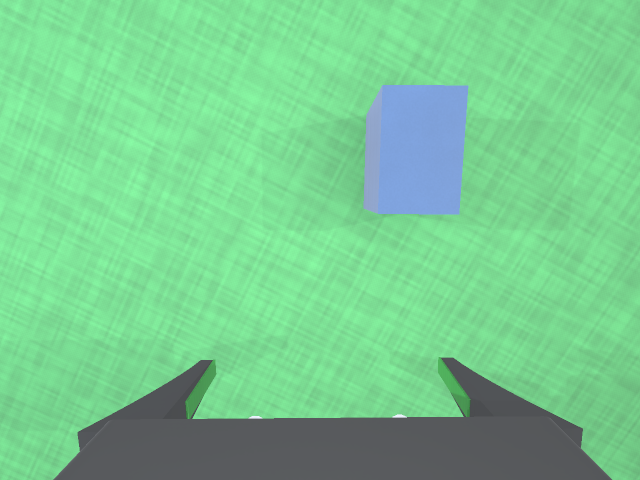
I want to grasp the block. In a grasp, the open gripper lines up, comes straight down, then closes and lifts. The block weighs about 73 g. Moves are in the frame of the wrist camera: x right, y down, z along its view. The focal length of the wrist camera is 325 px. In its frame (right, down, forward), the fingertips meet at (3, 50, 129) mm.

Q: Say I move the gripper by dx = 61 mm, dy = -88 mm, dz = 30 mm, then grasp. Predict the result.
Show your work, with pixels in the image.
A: Open fingertips: (360, 164) and (540, 161)
Their height above the table: 19 mm
Way in: clear.
The fingers overlap it by 29 mm from their tips.
Width at the pads: 33 mm
Once gripped, the pads press on it head-on.
Weight: about 73 g
Center of mass: (406, 158), 2 mm horizontally from the middle of where it's gripped
The pads can hold that.
Answer: It's held firmly, and lifts cleanly.

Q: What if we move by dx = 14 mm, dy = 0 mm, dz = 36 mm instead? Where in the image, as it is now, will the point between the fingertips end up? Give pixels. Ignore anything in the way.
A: (352, 338)

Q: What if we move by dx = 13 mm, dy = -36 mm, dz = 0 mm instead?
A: (359, 274)
